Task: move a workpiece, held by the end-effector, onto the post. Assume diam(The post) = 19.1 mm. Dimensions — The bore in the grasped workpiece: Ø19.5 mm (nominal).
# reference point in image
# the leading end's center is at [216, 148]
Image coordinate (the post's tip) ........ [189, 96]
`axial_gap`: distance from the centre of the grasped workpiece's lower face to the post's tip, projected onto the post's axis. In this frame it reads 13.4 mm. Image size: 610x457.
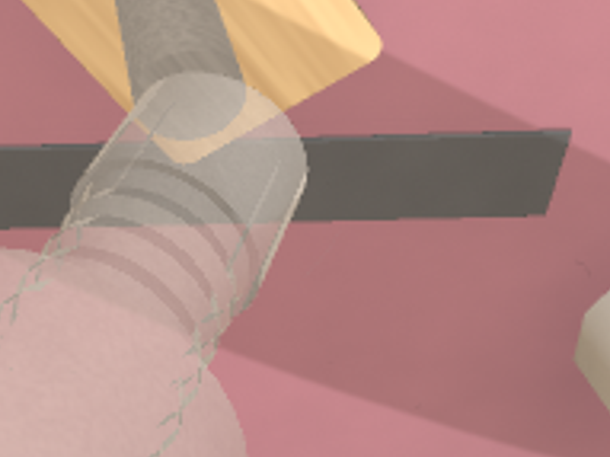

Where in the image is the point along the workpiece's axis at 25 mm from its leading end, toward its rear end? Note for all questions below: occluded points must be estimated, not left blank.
[156, 250]
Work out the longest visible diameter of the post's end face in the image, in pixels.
114
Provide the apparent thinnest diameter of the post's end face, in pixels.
89
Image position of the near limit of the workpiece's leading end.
[202, 70]
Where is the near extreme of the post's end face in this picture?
[177, 52]
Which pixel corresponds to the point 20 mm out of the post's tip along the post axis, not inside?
[210, 176]
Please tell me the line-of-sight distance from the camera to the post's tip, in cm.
16.6 cm
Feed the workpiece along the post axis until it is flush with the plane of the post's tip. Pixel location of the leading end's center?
[201, 97]
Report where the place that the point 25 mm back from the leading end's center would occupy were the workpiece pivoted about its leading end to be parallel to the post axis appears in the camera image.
[251, 268]
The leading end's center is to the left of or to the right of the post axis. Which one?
Right
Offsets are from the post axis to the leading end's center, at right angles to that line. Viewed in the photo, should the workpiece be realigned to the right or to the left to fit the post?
Left
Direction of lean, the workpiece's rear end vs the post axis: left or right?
Left
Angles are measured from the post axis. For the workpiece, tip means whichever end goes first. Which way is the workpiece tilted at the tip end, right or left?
Right
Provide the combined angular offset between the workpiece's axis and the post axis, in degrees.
30
